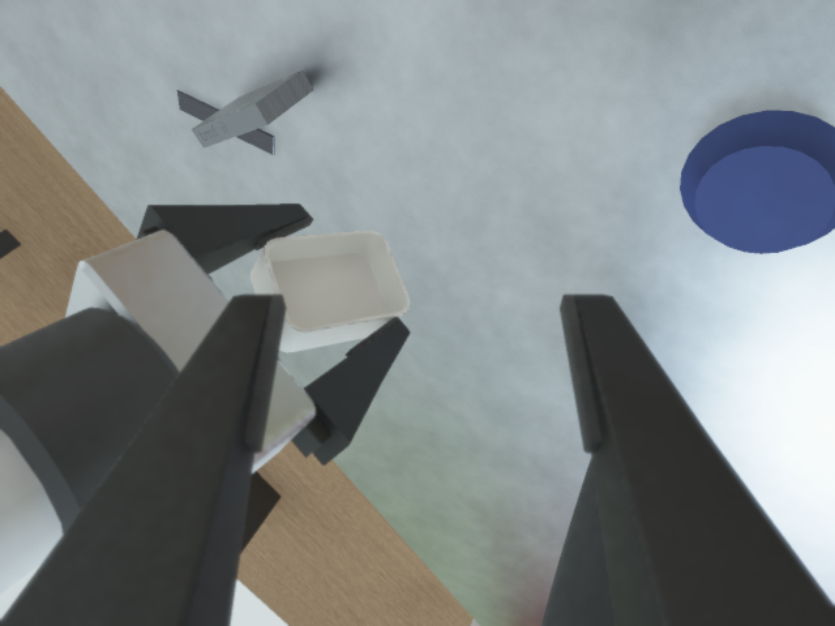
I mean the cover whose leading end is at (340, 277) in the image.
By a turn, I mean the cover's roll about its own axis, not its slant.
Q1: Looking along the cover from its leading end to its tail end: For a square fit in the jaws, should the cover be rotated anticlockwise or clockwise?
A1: Anticlockwise
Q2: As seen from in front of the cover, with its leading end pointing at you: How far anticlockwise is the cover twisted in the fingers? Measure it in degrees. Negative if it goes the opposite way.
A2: -22.6
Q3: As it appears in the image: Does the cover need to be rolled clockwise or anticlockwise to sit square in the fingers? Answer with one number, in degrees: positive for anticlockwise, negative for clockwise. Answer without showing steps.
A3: +22.6
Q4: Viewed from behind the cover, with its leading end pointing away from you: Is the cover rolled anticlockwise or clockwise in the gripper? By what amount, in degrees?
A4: Anticlockwise, 22.6°
